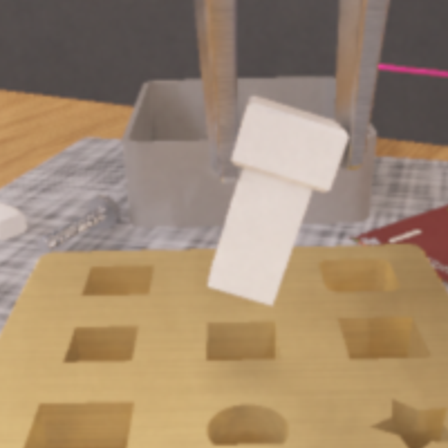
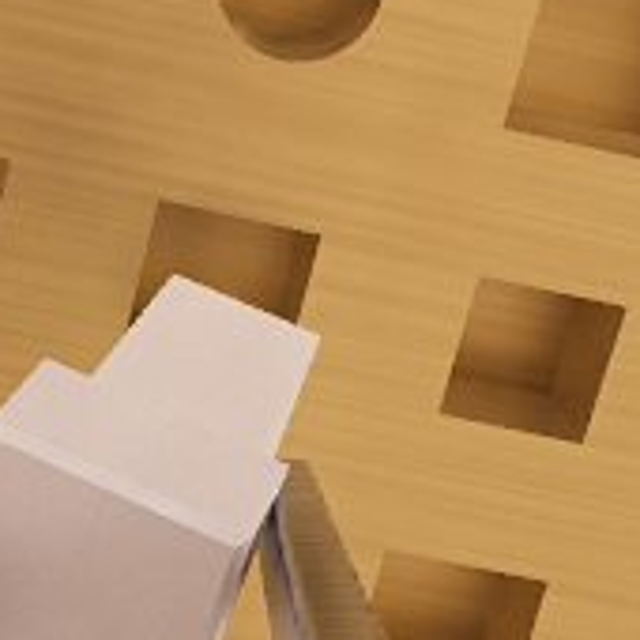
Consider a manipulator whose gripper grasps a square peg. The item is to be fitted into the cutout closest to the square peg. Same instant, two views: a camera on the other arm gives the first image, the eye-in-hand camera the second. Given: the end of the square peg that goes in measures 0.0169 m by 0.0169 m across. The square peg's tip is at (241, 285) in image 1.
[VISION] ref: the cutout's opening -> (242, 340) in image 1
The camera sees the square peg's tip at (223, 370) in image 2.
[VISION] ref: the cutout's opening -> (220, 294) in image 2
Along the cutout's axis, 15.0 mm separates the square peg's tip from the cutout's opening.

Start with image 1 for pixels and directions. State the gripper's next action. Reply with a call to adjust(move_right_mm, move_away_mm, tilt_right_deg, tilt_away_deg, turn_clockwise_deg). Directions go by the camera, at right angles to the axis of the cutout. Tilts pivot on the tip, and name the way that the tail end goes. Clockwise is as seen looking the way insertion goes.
adjust(0.2, -3.3, -18, -8, -5)

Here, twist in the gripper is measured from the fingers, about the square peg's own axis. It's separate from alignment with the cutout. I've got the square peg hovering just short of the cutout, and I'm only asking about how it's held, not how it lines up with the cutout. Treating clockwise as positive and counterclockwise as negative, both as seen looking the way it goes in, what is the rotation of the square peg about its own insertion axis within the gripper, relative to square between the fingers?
16.8°

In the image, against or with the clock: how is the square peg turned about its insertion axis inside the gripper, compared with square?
with the clock

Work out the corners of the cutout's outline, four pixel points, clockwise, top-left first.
(207, 322), (275, 321), (281, 359), (206, 360)

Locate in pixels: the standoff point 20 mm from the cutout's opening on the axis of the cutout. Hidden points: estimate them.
(241, 273)

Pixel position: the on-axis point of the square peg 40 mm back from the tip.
(289, 136)

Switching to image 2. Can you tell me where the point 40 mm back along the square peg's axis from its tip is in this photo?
(100, 559)

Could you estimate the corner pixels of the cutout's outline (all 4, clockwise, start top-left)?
(158, 199), (321, 234), (280, 386), (121, 353)

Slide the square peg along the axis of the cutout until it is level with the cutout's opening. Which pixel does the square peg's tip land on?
(214, 321)

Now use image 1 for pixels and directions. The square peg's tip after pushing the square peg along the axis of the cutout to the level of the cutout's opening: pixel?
(241, 333)

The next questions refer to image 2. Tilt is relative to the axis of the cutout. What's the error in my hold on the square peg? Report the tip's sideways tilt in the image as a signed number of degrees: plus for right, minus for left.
19.3°

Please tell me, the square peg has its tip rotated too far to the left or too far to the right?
Too far to the right.
